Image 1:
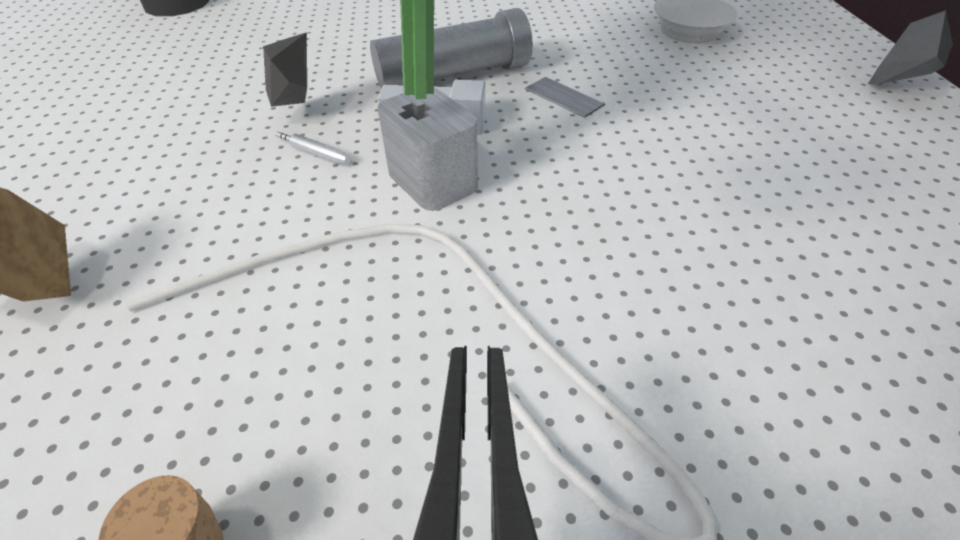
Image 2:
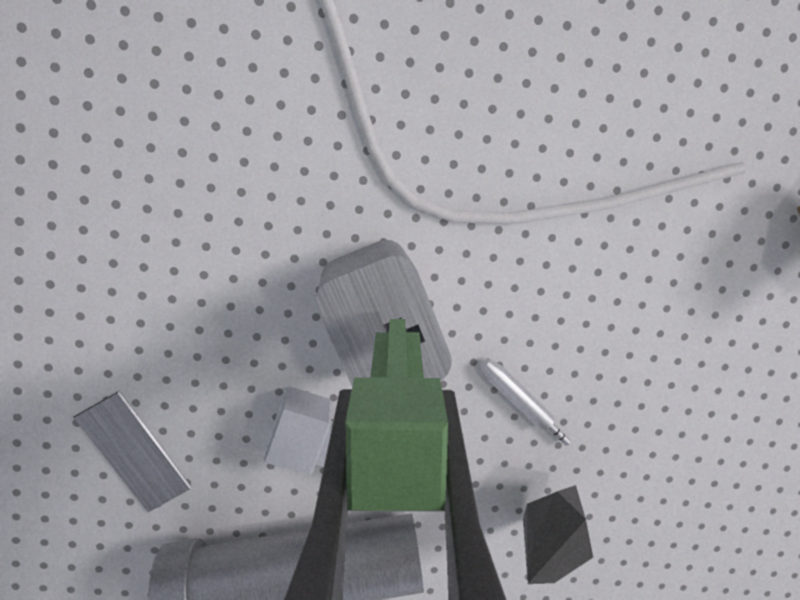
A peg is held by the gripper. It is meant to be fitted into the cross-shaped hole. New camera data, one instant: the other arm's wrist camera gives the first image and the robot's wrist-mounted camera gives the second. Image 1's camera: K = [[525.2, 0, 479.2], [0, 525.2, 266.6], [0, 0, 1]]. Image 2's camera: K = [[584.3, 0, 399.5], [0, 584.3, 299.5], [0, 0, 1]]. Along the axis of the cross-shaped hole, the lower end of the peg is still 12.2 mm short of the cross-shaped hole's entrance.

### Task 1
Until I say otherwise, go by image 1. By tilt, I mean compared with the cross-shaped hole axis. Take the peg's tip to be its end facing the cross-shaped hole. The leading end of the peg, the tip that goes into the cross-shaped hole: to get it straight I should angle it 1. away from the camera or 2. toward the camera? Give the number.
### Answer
1

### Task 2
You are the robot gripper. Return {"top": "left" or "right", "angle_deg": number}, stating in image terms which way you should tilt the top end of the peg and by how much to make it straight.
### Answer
{"top": "left", "angle_deg": 5}

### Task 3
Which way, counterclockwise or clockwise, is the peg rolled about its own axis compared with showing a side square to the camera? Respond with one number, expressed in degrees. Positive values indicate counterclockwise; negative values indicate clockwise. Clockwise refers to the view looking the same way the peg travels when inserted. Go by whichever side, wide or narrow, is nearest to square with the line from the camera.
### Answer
10

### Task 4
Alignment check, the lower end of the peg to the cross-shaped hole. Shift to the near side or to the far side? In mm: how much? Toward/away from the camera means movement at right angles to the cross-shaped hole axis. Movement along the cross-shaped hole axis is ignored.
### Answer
Far side, 4.1 mm

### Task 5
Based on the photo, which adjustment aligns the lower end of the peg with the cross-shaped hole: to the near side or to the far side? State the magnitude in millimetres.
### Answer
Far side, 4.1 mm

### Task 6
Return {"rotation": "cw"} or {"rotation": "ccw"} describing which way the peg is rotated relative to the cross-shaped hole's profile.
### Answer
{"rotation": "cw"}
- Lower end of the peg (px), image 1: [418, 92]
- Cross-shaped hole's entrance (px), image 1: [414, 111]
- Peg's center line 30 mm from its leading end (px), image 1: [417, 25]
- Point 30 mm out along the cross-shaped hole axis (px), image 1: [407, 51]
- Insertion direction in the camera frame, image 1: [0.01, 0.67, 0.74]
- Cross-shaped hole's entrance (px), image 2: [400, 341]
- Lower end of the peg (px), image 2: [397, 339]
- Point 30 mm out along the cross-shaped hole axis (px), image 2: [410, 373]
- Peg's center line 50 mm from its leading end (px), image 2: [396, 412]
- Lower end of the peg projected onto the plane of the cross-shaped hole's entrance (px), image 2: [394, 328]
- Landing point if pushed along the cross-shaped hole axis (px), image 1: [421, 115]
